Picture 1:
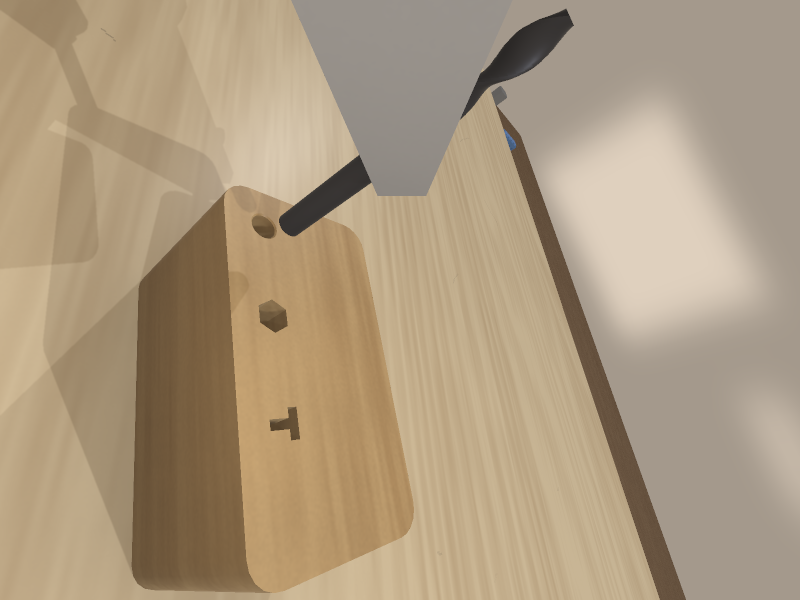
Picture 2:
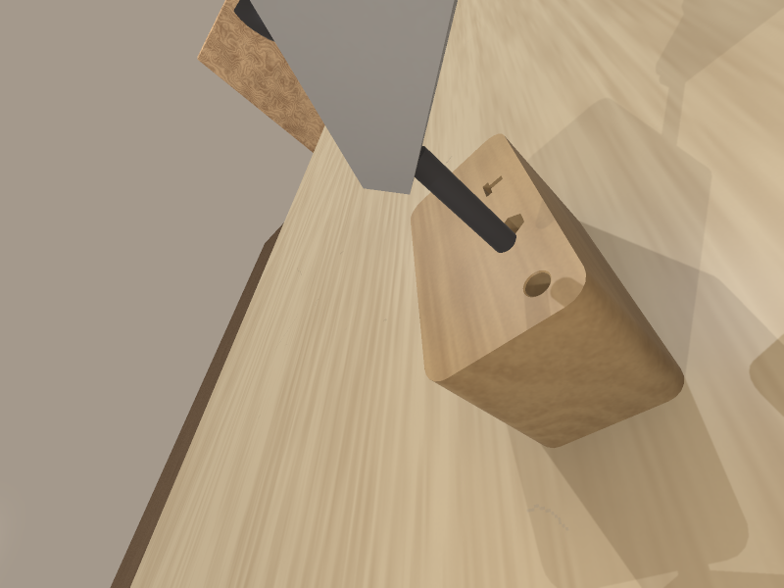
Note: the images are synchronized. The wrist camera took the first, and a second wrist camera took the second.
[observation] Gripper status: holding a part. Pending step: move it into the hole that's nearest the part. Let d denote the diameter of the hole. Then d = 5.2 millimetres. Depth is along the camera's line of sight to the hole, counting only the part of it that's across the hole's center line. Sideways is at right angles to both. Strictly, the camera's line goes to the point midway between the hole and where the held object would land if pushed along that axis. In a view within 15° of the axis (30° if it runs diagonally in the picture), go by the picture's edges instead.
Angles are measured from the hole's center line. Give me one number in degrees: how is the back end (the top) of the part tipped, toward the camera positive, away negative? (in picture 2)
-2.3°
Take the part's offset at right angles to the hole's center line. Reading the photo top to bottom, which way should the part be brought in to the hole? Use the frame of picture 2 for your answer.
Toward the bottom
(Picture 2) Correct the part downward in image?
Yes
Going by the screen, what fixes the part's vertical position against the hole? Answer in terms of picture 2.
Bring it lower
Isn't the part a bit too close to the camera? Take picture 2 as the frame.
No
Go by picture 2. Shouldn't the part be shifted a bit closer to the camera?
Yes
